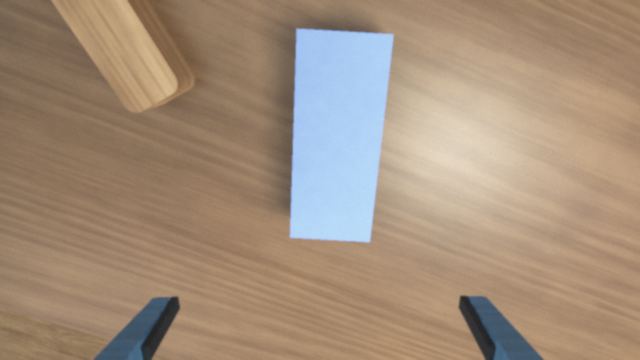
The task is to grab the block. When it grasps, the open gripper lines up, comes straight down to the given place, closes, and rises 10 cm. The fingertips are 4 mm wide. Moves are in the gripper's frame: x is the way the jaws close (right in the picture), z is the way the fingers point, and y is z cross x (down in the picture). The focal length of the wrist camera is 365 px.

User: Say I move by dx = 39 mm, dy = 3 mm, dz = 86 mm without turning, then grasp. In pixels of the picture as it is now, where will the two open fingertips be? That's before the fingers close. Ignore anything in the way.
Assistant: [320, 195] and [477, 194]

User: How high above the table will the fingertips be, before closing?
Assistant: 14 mm

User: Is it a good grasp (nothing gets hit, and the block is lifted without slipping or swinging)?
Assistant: No.

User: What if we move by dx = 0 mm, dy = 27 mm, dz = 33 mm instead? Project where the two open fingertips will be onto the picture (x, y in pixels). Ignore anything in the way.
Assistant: [221, 303] and [422, 302]

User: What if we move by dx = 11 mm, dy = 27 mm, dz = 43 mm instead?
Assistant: [254, 287] and [443, 287]

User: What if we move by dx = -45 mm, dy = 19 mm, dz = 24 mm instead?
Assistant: [90, 302] and [306, 301]

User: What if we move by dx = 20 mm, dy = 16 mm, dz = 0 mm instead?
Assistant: [252, 346] and [519, 345]
